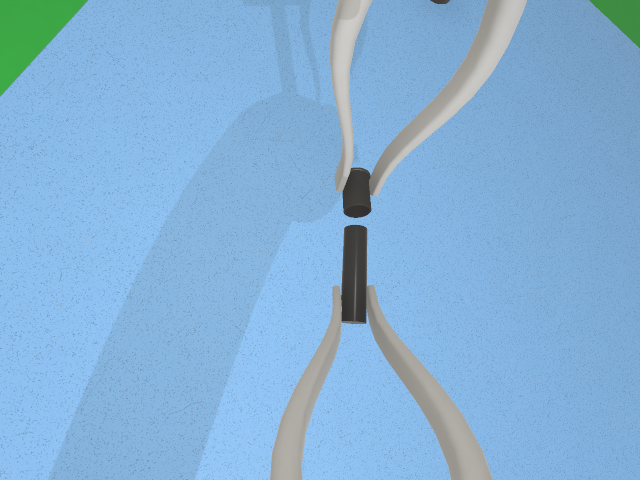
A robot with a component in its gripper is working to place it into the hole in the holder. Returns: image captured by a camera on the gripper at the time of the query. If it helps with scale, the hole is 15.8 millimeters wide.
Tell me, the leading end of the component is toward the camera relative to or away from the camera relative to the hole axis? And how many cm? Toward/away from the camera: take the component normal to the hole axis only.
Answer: Away, 0.35 cm

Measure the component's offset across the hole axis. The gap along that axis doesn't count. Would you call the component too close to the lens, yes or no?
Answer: No

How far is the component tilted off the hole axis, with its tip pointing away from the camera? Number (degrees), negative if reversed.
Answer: -2

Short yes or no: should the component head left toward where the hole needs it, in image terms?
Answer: No

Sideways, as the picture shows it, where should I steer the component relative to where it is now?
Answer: Further right

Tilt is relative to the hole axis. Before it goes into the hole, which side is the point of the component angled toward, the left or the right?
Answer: It's angled toward the right.

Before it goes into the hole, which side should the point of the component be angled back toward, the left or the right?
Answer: It should be angled back toward the left.

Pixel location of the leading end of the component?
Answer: [355, 229]

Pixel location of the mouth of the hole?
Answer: [357, 211]

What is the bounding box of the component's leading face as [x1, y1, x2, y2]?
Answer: [344, 224, 367, 233]

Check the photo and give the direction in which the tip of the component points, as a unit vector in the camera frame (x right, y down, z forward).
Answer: [0.07, -0.93, 0.35]

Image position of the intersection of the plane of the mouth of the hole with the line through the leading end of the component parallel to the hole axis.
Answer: [354, 214]

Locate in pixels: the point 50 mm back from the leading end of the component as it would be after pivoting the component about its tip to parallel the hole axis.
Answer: [360, 306]

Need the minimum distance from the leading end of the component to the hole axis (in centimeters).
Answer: 0.40 cm
